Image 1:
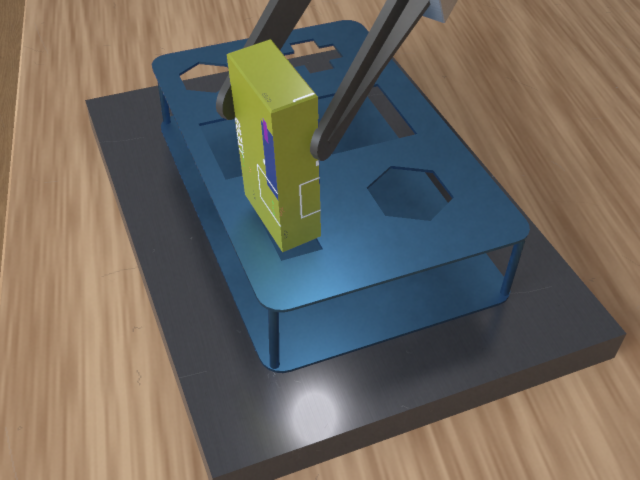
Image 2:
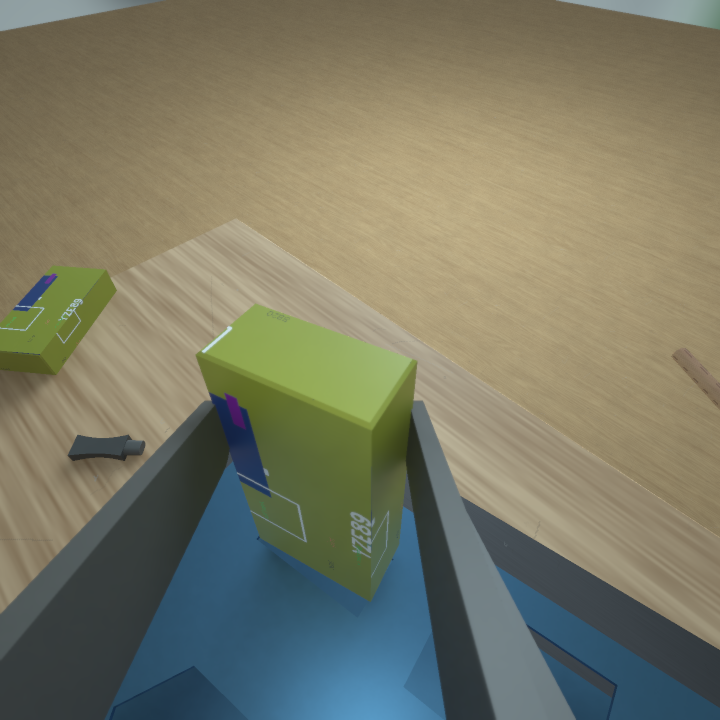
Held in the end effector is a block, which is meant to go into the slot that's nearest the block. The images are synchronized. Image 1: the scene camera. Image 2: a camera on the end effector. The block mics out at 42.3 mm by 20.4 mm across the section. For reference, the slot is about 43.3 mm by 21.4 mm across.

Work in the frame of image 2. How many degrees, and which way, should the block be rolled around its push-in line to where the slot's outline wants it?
6° clockwise.

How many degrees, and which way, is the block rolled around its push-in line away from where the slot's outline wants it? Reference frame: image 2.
6° counterclockwise.

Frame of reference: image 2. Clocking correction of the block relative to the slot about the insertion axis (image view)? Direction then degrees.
CW 6 deg

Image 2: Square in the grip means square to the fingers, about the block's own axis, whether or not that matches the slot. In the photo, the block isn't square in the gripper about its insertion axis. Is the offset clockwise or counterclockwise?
Clockwise

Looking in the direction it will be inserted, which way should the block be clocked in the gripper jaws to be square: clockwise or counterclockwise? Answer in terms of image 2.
Counterclockwise

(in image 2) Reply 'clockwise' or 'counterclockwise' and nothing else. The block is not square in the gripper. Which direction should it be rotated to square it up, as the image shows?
counterclockwise

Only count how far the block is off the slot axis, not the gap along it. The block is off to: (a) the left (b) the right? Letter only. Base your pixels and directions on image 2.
b

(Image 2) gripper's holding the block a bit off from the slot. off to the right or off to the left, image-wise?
to the right

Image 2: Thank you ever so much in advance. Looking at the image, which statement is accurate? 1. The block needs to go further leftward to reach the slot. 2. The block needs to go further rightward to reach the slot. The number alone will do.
1

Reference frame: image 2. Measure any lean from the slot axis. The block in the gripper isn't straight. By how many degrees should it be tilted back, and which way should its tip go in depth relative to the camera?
5°, tip away from the camera
